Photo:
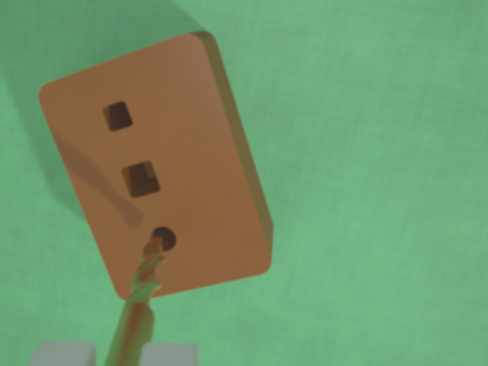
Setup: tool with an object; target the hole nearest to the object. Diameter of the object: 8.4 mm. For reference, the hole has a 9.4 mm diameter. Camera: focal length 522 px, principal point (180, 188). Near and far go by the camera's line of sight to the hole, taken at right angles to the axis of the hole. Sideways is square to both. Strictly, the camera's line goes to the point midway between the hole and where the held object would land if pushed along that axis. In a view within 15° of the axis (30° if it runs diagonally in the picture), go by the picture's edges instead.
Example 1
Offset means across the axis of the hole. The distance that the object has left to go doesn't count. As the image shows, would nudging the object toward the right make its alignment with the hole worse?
No
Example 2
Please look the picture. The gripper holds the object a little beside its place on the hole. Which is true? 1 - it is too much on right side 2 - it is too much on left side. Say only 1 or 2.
2
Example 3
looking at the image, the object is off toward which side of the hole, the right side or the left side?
the left side
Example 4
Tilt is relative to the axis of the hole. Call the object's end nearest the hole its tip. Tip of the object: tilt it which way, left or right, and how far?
4.9° to the right
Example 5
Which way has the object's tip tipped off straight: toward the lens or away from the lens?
Away from the lens, by 10.4°.
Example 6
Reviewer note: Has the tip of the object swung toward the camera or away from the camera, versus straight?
The tip has swung 10.4° away from the camera.
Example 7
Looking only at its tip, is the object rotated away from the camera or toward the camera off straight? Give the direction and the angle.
Away from the camera, 10.4°
